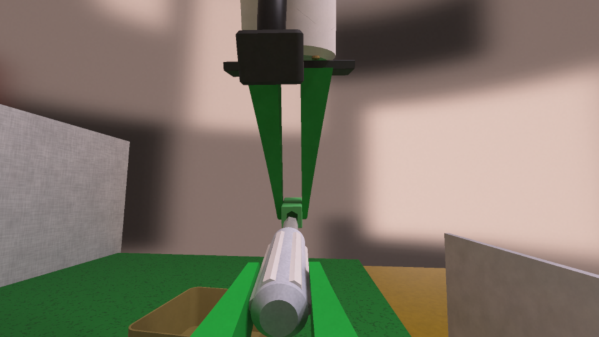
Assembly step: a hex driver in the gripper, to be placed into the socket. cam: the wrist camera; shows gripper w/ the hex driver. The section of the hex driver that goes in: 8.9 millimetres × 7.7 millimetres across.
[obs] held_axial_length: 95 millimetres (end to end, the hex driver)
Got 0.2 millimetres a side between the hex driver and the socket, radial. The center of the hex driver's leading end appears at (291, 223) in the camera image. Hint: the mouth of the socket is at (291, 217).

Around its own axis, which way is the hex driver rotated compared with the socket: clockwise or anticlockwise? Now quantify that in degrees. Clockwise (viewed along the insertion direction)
17° anticlockwise

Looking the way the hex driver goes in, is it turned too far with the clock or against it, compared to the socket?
Against it

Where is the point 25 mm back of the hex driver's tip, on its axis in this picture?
(289, 235)

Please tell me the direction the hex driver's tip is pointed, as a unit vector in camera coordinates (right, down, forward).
[0.00, -0.07, 1.00]

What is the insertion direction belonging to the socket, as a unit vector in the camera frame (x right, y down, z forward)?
[0.00, -0.07, 1.00]

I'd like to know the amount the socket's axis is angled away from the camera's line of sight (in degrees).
14

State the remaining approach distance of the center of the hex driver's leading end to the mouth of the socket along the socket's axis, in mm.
Hard to tell from nearly end-on: roughly 16 to 36 mm. A side view would help.

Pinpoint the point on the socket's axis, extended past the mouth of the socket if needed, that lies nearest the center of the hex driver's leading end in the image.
(290, 225)

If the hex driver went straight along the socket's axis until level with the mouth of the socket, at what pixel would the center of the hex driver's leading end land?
(292, 214)

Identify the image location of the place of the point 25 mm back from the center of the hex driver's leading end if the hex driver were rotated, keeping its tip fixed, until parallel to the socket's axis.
(289, 235)
